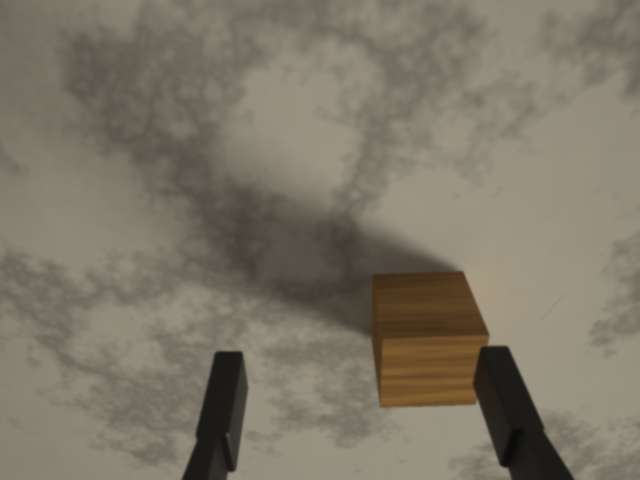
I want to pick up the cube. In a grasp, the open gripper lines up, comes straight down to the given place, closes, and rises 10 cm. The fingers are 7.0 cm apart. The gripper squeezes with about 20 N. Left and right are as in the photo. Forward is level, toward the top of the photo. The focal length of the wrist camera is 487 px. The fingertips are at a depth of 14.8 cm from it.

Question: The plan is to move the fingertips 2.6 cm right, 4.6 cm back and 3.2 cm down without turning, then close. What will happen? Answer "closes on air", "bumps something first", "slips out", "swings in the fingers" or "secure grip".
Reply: closes on air

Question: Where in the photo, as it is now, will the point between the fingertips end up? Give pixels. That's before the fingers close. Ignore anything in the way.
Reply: [412, 386]
